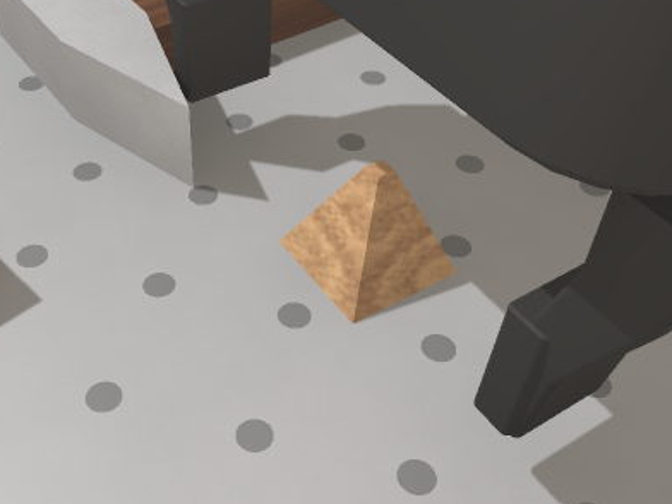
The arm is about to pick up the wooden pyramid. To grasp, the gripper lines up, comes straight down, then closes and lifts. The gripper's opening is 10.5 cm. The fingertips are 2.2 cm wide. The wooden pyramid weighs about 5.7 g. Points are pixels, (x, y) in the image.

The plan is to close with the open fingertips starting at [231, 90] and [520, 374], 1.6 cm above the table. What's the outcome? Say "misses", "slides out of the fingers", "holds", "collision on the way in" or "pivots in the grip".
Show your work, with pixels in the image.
Way in: clear.
The fingers overlap it by 1.1 cm from their tips.
Width at the pads: 1.4 cm
Once gripped, the pads press on it about 25° from head-on.
Weight: about 5.7 g
Center of mass: [370, 232], 0.1 cm horizontally from the middle of where it's gripped
The pads can hold that.
Answer: holds
